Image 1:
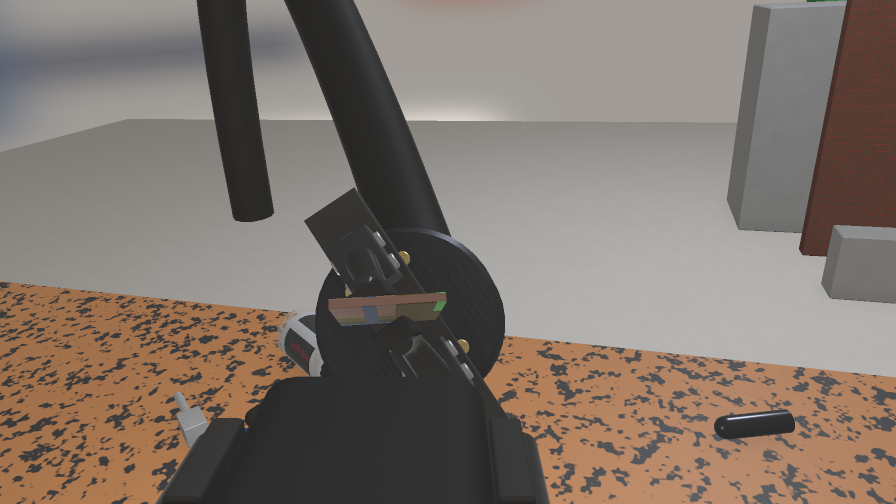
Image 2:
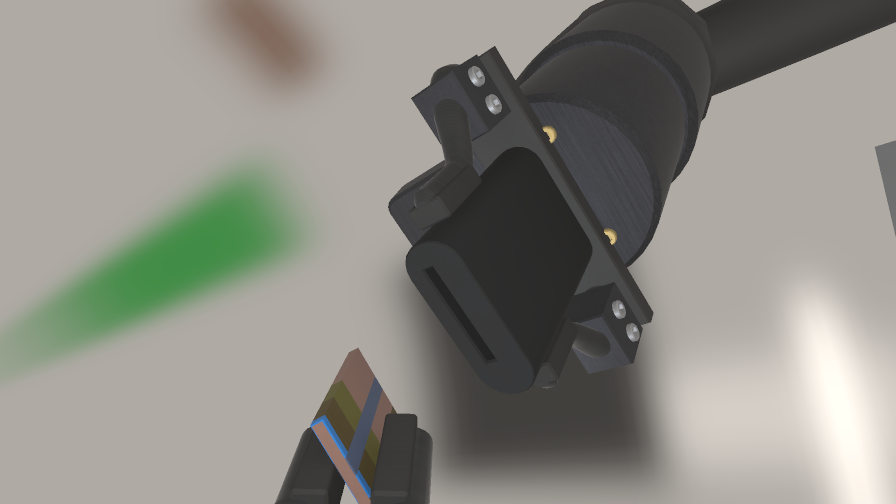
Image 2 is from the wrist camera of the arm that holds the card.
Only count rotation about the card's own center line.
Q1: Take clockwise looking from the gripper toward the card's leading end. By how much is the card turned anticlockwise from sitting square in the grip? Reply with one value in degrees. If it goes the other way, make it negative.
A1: 30
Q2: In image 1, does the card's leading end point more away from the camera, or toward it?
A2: toward
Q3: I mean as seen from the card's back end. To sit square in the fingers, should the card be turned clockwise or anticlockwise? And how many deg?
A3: clockwise, 30°
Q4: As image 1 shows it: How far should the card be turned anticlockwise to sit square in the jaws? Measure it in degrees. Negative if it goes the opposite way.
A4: 30
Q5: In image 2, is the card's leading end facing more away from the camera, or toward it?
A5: away
